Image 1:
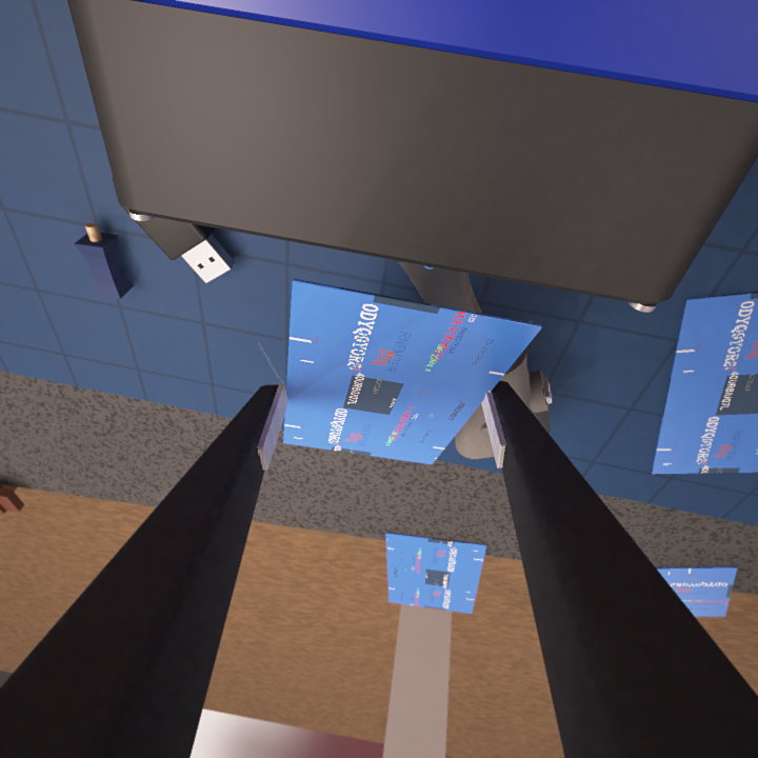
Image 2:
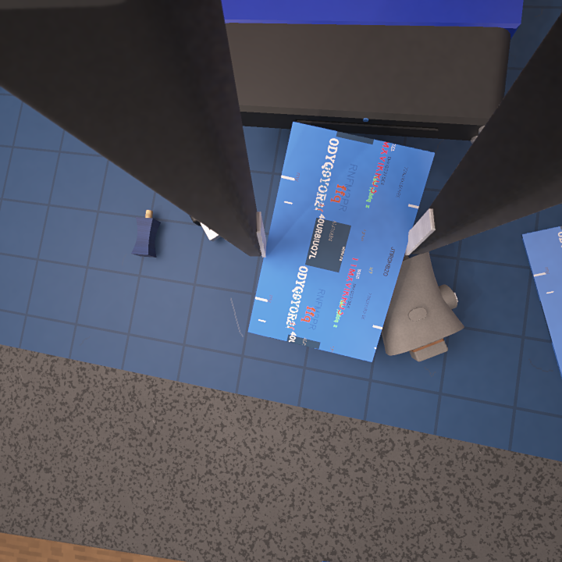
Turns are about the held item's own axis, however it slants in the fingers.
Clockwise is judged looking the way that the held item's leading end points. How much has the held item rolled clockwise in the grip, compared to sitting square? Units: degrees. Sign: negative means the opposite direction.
-4.0
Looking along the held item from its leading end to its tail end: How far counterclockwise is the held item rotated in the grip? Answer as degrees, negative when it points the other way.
-4.0
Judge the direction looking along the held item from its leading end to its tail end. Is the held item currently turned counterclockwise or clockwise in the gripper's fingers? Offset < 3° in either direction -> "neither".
Clockwise
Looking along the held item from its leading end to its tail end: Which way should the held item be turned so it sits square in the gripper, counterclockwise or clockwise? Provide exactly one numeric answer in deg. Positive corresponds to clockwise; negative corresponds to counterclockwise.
-4.0
